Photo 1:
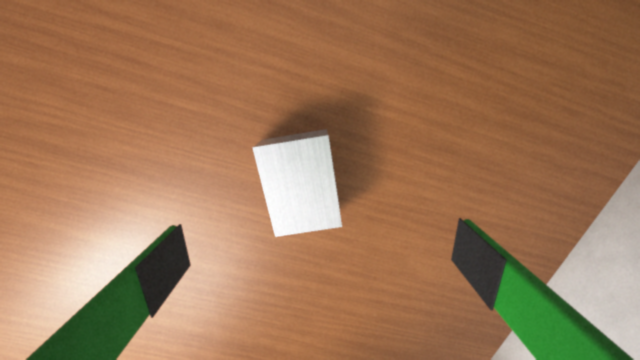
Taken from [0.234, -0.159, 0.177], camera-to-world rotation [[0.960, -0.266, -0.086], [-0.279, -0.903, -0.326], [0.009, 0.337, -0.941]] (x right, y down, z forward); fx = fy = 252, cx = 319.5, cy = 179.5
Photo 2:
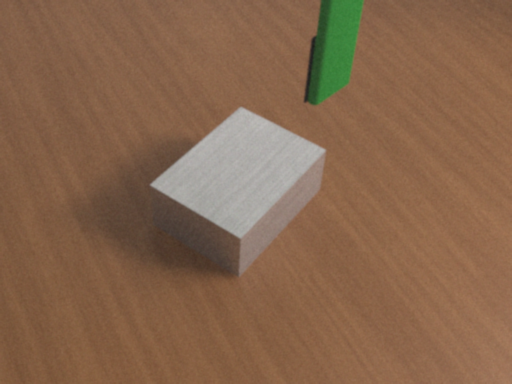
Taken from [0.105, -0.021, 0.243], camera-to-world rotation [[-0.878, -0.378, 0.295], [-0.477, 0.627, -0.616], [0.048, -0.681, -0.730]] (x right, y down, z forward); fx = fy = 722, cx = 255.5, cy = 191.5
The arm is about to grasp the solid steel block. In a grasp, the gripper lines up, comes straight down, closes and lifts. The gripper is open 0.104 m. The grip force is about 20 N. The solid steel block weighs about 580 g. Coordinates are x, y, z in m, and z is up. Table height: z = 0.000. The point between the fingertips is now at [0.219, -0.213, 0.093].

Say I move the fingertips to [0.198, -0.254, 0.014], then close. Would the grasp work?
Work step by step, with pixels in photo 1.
Open fingertips: [237, 235] and [377, 232]
Their height above the table: 0.014 m
Way in: clear.
The fingers overlap it by 0.011 m from their tips.
They meet a corner or a slope.
That's too steep for friction to hold.
Answer: No
